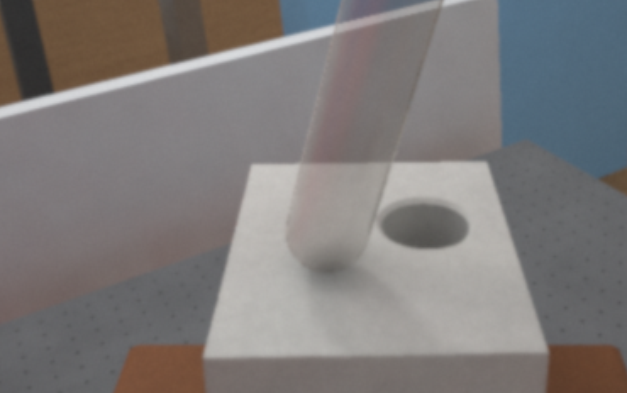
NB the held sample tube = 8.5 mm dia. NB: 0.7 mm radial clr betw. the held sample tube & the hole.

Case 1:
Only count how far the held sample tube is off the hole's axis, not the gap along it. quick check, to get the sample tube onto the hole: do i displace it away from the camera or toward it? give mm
away from the camera, 8 mm
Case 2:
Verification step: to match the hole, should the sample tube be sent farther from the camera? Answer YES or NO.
YES
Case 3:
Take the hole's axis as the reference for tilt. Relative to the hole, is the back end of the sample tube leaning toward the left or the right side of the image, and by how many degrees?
Toward the right side, 14 degrees
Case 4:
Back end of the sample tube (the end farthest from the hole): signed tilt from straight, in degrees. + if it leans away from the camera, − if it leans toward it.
-7°
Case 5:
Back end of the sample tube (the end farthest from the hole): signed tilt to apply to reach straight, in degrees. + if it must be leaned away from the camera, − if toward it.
7°
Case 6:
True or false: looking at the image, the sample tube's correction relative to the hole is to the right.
True
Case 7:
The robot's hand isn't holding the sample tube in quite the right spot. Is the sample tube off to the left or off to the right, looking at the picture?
It's off to the left.
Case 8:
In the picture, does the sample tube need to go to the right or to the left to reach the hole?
It needs to go to the right.
